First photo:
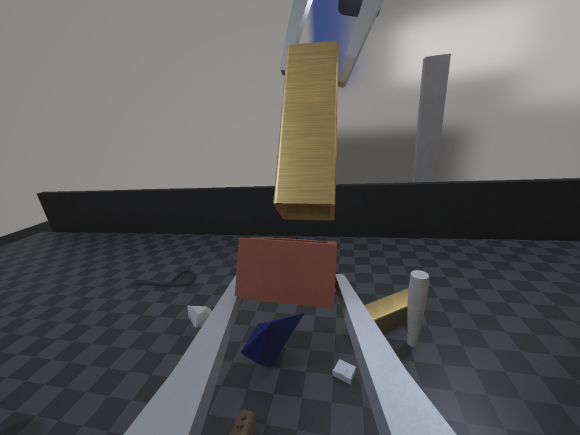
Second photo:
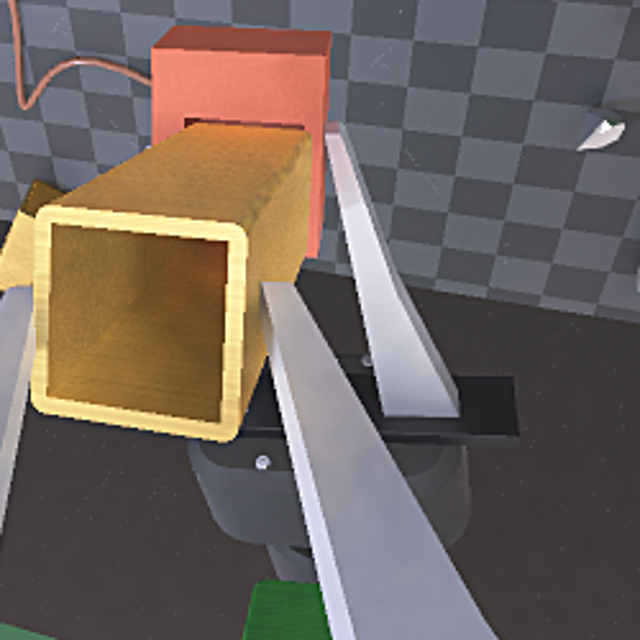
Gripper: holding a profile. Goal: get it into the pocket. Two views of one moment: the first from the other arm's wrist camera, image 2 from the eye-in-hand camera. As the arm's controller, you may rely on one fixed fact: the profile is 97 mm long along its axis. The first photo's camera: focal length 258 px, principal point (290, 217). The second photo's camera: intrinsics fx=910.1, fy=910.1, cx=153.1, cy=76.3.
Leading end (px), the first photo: (306, 212)
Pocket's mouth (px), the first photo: (297, 240)
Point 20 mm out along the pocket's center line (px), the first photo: (299, 201)
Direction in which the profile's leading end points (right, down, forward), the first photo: [-0.07, 0.96, -0.26]
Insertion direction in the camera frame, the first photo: [-0.06, 1.00, -0.06]
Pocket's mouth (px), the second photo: (242, 177)
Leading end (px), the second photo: (247, 188)
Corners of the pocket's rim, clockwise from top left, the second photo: (183, 117), (304, 124), (300, 237), (184, 226)
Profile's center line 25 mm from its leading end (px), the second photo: (228, 210)
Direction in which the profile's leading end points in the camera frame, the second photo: [0.26, -0.07, 0.96]
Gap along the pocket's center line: 14.9 mm
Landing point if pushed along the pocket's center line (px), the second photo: (255, 166)
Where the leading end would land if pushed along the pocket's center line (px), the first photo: (304, 240)

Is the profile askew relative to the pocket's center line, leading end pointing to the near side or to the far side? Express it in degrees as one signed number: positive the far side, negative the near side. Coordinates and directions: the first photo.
-12

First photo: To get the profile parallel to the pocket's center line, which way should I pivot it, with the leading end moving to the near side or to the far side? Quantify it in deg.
Far side, 12°

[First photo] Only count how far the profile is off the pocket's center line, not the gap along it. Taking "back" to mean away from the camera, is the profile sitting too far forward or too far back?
too far back

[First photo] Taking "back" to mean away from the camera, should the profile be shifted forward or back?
forward

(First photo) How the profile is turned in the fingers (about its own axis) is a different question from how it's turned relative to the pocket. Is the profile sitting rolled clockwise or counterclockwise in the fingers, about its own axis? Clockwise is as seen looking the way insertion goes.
Clockwise

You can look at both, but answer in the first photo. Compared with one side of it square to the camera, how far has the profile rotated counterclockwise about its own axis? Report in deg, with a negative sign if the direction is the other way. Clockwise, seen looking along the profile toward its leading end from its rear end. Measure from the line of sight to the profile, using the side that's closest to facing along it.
-6

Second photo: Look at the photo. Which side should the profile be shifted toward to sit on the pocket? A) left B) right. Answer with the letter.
A

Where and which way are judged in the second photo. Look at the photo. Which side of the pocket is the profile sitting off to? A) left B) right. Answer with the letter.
B

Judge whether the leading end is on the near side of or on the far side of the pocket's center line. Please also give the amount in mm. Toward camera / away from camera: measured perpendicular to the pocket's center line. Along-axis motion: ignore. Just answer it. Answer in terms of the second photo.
Near side, 4.3 mm

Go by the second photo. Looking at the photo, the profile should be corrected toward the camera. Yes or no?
No
